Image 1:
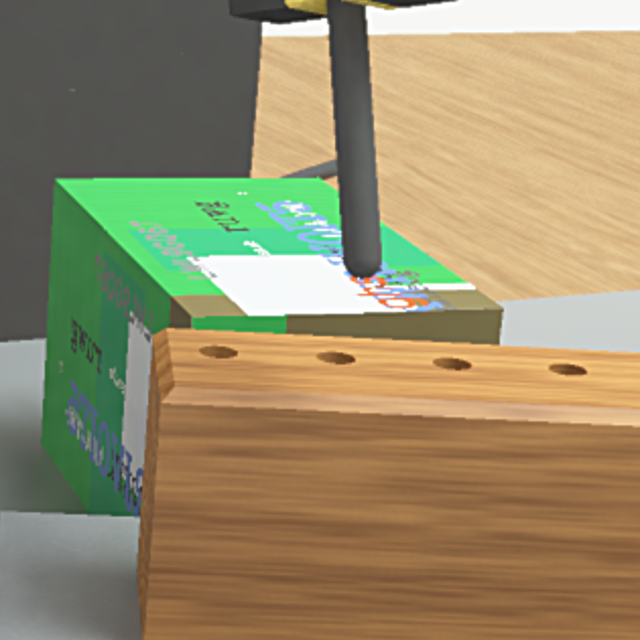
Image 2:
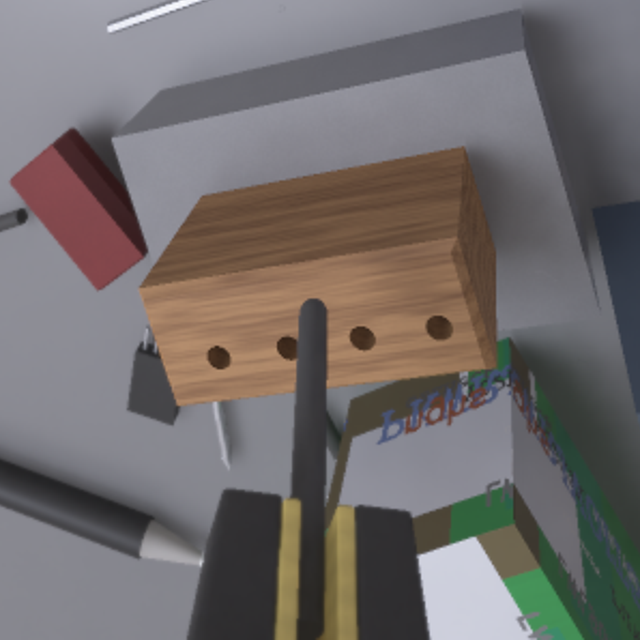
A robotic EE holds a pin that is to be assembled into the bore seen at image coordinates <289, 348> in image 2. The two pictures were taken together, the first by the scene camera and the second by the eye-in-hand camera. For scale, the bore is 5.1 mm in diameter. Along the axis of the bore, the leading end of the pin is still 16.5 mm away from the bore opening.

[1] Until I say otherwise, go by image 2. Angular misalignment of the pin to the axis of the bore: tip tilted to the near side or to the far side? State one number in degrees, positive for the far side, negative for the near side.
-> -11
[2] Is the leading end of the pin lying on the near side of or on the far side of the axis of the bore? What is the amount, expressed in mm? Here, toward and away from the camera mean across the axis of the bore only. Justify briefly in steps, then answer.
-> Image 2: tip at [313, 301], bore at [289, 348]
Image 1: tip at [363, 278], bore at [452, 363]
Let g be the gap along the axis, d the offset away from image 2's camera, and s the offset to the right in image 2
s ≈ 1.4 mm
In image 2 it looks -7.4 mm out along the axis: 0.68 g + 0.73 d = -7.4
In image 1 it looks 8.7 mm out along the axis: 0.95 g + 0.28 d + 0.12 s = 8.7
Solving: g = 16.5 mm, d = -25.5 mm
Final answer: near side, 25.5 mm
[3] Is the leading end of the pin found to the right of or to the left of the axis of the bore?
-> right
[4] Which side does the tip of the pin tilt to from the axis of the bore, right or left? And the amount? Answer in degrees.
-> left, 16°
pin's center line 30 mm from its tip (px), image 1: [347, 22]
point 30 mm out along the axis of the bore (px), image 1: [478, 135]
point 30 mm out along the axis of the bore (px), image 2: [236, 495]
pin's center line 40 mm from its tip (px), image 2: [304, 619]
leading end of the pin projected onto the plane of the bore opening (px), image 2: [334, 240]
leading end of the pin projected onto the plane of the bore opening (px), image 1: [350, 411]
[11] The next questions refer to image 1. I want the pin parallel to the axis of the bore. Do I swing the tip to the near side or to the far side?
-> far side
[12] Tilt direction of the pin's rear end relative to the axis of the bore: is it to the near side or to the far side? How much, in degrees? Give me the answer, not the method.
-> far side, 17°
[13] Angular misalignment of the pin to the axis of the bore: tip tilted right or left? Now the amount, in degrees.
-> right, 10°
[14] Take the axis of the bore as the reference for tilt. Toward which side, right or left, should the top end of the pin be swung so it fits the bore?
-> right
